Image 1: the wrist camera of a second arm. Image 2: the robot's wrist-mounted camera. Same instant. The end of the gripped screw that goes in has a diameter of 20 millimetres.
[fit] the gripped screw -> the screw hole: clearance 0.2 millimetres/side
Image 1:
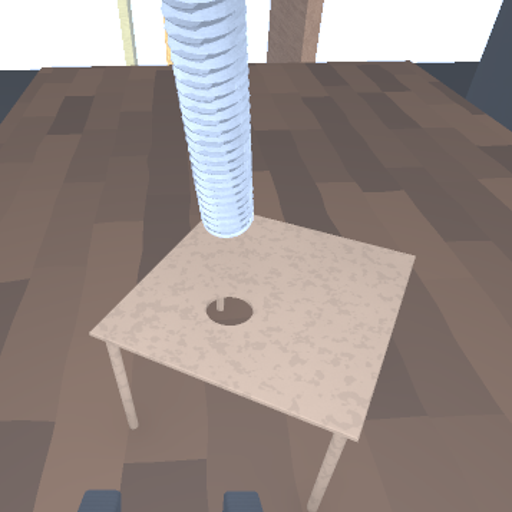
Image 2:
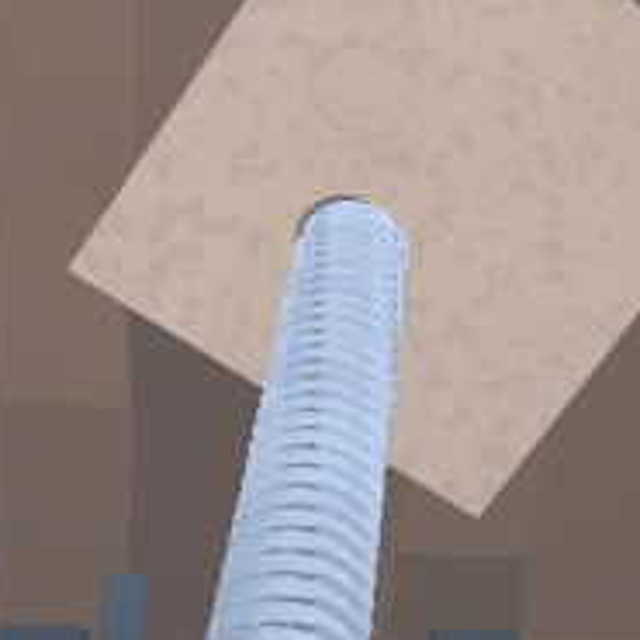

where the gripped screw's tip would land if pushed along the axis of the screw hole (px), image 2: [343, 195]
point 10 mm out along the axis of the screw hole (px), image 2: [344, 254]
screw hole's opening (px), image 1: [229, 309]
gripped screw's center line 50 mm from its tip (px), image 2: [321, 437]

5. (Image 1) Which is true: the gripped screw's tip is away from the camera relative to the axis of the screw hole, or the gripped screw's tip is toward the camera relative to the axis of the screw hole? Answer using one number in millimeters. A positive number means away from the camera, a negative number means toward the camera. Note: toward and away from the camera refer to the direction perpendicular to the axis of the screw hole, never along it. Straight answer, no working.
10

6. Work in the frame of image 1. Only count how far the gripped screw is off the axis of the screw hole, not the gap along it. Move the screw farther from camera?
No
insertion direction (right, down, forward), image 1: [0.00, 0.68, 0.73]
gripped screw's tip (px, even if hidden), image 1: [227, 218]

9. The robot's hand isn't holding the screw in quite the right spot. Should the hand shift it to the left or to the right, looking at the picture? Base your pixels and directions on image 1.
It should shift it to the right.

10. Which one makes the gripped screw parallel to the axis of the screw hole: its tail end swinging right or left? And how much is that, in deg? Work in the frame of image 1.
right, 5°

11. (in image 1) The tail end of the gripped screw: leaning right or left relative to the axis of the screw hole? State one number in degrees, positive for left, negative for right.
5

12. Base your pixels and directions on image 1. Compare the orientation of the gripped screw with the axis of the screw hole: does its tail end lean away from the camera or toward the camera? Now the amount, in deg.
toward, 19°

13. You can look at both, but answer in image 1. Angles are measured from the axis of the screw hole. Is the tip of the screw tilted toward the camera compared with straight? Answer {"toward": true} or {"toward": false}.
{"toward": false}
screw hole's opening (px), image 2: [342, 241]
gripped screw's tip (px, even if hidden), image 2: [352, 243]
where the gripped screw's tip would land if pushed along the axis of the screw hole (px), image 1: [226, 293]
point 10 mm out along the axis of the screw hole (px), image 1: [230, 291]
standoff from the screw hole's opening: 37 mm
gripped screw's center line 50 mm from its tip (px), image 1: [213, 96]
